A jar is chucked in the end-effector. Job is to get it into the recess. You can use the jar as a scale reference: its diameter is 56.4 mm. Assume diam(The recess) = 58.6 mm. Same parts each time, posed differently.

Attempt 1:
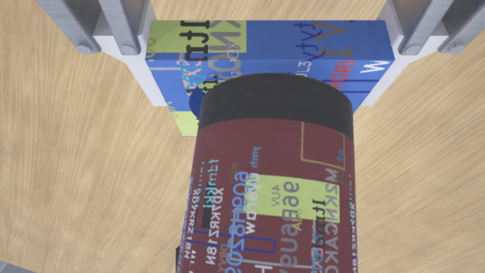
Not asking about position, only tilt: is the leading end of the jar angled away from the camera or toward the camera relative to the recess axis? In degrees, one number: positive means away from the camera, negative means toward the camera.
-5
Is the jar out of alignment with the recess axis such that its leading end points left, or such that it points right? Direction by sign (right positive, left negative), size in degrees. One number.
6

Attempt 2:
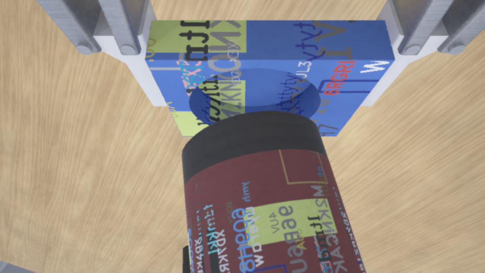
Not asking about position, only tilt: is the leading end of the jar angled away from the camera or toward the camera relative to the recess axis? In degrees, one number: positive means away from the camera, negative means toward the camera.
3
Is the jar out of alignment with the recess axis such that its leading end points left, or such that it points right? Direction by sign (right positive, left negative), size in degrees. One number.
-10

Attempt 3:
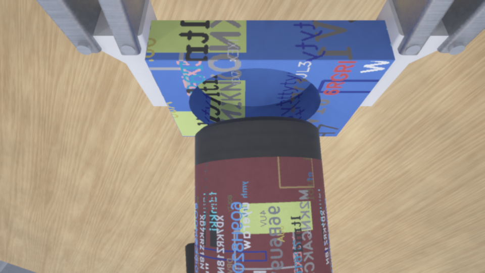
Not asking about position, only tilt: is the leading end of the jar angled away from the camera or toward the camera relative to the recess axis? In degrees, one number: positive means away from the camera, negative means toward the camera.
-11
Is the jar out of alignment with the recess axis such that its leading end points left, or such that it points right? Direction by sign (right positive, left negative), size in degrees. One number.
-1

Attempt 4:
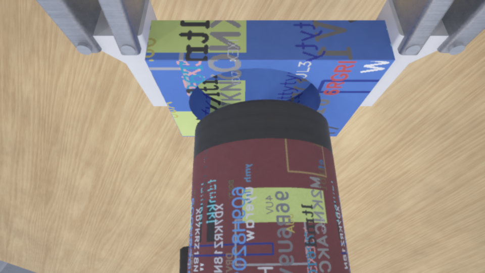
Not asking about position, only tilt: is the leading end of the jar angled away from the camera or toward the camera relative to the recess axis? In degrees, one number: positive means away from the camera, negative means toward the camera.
0
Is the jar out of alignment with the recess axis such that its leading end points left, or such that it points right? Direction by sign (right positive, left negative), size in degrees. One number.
-1

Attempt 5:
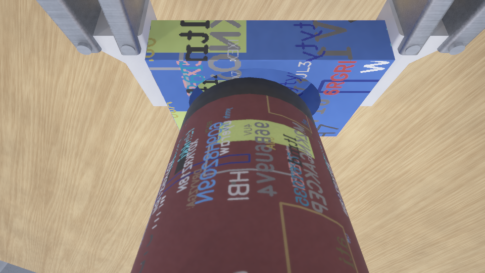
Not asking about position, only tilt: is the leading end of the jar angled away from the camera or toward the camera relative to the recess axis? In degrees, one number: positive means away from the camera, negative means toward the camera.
31
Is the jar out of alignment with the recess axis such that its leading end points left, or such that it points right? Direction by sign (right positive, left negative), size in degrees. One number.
0

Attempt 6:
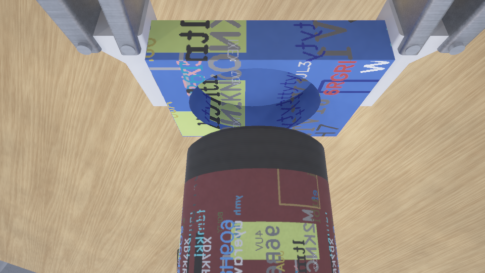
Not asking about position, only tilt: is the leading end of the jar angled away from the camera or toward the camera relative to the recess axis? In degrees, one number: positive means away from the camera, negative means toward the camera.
0
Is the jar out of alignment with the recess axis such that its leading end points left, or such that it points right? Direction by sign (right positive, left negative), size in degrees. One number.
0

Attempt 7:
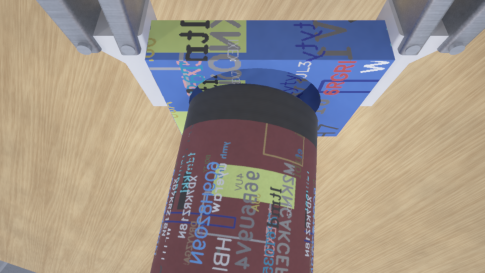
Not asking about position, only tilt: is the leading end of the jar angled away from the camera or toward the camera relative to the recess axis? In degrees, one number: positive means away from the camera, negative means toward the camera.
0
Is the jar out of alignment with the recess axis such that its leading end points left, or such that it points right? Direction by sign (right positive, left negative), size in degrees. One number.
8
